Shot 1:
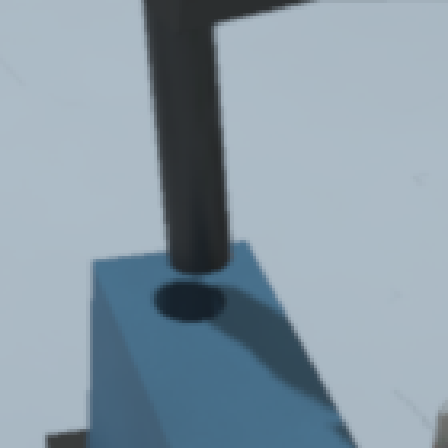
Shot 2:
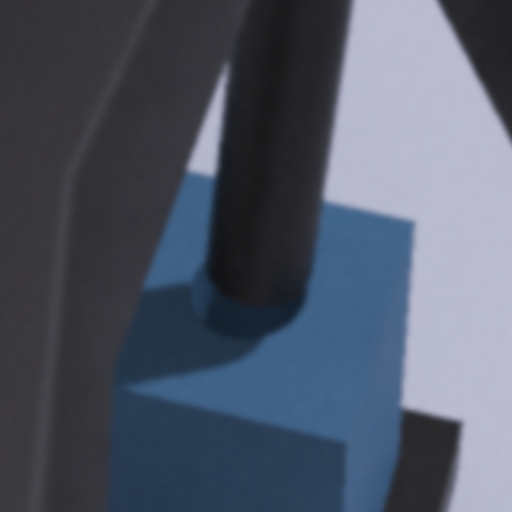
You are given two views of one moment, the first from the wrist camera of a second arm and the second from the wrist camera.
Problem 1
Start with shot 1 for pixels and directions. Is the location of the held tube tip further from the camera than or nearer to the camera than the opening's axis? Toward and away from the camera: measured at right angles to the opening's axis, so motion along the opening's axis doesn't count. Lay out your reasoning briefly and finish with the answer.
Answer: Shot 1: bottom at [200, 257], opening at [189, 300]
Shot 2: bottom at [259, 265], opening at [247, 288]
Let g be the gap along the axis, d the offset away from shot 1's camera, and s the offset to the right in shot 1
s ≈ 1.4 mm
In shot 1 it looks 7.0 mm out along the axis: 0.8 g + 0.6 d = 7.0
In shot 2 it looks 2.1 mm out along the axis: 0.61 g - 0.47 d - 0.64 s = 2.1
Solving: g = 6.9 mm, d = 2.5 mm
Answer: further

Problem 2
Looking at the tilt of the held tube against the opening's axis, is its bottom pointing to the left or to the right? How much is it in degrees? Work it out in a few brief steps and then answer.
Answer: Bottom at [200, 257]
30 mm back along its center line: [185, 94]
If it were straight, that would be at [209, 96]
The difference has a component of 24.2 px to the left
At about 6.57 px/mm, that's 24.2 / 6.57 = 3.7 mm
Its top leans asin(3.7 / 30) = 7° that way, so its bottom points to the right
Answer: right, 7°

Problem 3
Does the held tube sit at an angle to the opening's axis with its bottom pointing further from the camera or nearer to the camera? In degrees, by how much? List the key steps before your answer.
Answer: Bottom at [200, 257]
30 mm back along its center line: [185, 94]
If it were straight, that would be at [209, 96]
The difference has a component of 2.5 px further from the camera
At about 3.37 px/mm, that's 2.5 / 3.37 = 0.7 mm
Its top leans asin(0.7 / 30) = 1° that way, so its bottom points nearer to the camera
Answer: nearer, 1°
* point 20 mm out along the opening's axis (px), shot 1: [194, 197]
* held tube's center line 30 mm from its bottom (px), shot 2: [290, 30]
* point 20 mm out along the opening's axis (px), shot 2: [247, 155]
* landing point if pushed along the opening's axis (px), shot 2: [259, 308]
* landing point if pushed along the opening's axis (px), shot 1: [198, 291]
